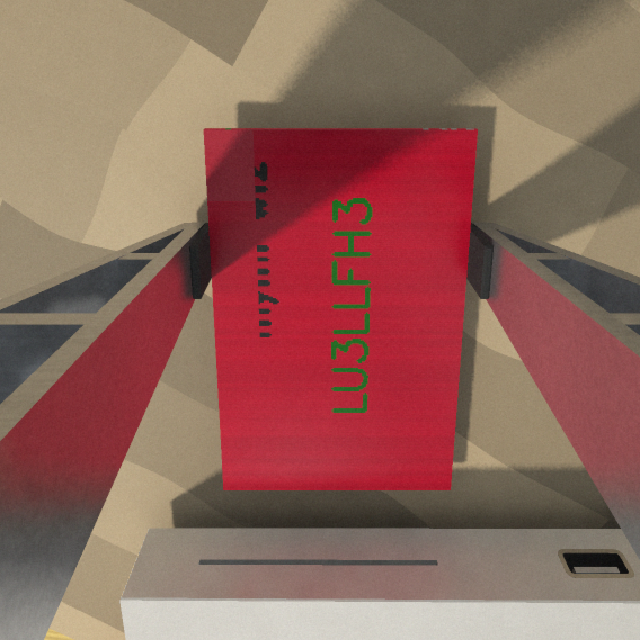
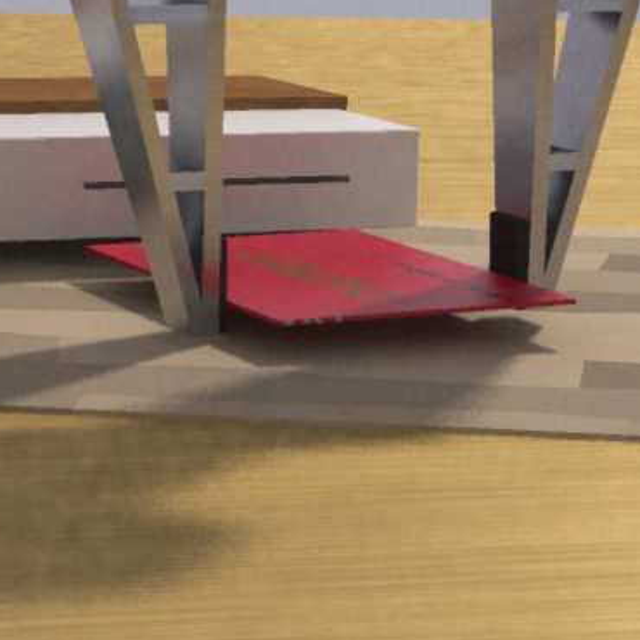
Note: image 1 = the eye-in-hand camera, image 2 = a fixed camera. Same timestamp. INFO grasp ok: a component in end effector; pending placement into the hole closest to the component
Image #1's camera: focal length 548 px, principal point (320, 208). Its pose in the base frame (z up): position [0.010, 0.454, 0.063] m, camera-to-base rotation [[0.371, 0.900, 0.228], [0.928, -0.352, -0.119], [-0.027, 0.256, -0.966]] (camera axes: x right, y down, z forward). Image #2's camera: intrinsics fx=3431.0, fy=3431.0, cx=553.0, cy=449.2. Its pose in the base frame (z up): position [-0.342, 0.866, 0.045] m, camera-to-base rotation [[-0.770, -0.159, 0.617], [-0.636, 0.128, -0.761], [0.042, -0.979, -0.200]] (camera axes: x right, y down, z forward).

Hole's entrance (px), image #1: (317, 562)
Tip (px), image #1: (337, 489)
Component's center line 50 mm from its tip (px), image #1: (338, 296)
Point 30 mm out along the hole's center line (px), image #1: (313, 450)
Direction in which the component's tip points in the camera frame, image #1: [0.00, 0.97, 0.26]
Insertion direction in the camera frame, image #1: [0.02, 0.97, 0.26]
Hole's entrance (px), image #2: (219, 182)
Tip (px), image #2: (222, 239)
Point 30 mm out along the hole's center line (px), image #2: (289, 203)
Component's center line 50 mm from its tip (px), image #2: (337, 279)
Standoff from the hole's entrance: 11.7 mm
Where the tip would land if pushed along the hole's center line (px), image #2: (195, 230)
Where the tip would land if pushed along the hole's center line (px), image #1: (337, 529)
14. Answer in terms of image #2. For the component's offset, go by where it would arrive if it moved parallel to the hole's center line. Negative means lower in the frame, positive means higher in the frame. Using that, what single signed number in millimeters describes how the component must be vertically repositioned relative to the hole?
+10.0 mm
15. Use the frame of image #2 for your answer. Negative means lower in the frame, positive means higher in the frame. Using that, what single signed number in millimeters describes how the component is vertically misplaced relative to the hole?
-10.0 mm
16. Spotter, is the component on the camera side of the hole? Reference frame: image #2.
Yes
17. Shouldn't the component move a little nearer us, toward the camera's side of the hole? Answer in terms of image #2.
No
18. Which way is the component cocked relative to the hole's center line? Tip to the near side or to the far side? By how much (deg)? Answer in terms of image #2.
Far side, 1 degree
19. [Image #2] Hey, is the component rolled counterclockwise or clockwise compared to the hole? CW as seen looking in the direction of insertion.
Counterclockwise
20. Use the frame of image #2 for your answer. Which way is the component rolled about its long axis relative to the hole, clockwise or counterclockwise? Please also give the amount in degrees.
Counterclockwise, 2 degrees
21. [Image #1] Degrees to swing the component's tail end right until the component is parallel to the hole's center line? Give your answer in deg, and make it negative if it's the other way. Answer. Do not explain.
-1
